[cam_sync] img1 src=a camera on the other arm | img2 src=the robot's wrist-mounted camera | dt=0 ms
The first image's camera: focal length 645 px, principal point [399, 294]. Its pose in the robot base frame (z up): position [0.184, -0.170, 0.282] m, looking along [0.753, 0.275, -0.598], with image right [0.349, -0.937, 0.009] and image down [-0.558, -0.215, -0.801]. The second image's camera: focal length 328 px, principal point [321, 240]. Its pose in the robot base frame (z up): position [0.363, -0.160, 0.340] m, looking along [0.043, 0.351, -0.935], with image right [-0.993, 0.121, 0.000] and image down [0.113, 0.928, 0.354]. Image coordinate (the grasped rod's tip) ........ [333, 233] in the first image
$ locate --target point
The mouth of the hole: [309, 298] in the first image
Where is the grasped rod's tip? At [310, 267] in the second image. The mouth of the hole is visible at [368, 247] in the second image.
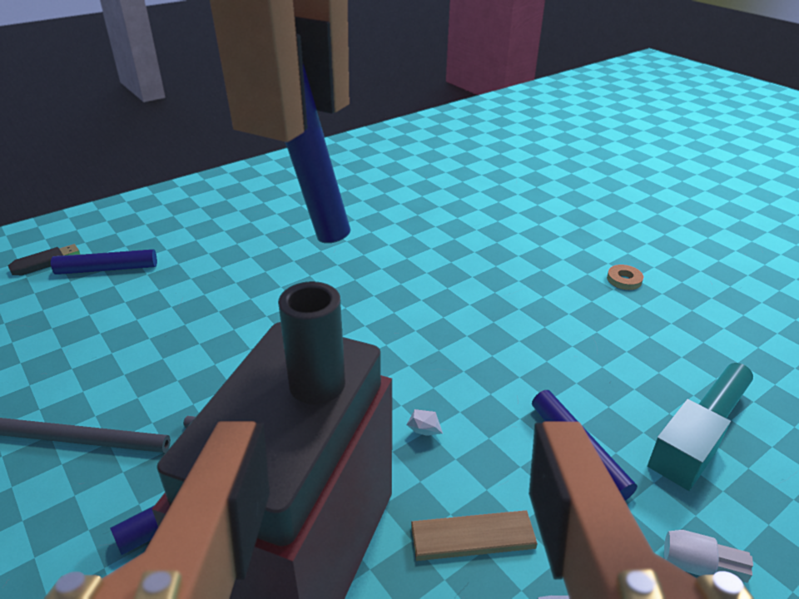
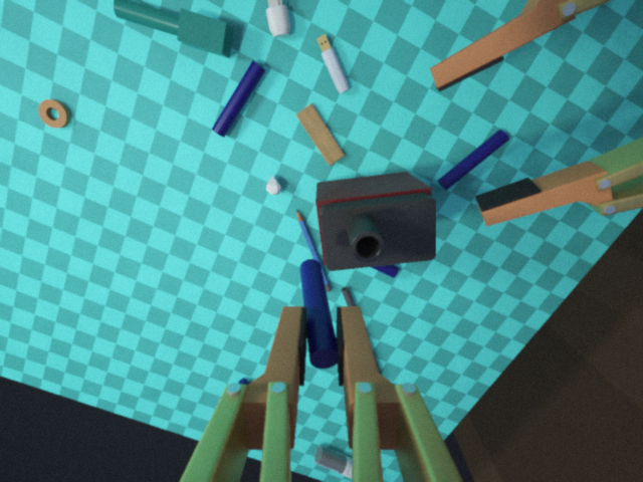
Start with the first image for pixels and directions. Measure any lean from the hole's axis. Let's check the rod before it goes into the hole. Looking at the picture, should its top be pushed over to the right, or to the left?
Right

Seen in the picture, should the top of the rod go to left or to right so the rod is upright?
right

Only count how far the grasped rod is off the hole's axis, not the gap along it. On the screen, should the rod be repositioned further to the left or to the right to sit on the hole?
It should be repositioned further to the left.

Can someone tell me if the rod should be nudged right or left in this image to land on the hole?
It should be nudged left.

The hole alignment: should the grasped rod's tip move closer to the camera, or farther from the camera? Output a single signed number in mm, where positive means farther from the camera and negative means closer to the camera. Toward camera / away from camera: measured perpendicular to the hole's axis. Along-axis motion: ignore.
-38

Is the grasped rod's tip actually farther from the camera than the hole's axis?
yes
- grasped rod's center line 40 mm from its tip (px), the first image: [305, 141]
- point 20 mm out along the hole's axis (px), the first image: [304, 250]
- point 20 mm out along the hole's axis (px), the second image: [372, 260]
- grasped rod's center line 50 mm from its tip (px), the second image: [319, 323]
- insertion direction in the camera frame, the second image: [0.00, -0.35, 0.94]
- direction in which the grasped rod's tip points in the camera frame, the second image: [-0.12, -0.50, 0.86]
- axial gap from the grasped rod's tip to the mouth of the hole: 3 mm
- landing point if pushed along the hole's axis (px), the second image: [310, 265]
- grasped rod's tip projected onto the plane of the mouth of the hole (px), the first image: [334, 240]

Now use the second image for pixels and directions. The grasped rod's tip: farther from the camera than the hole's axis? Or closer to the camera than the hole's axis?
farther
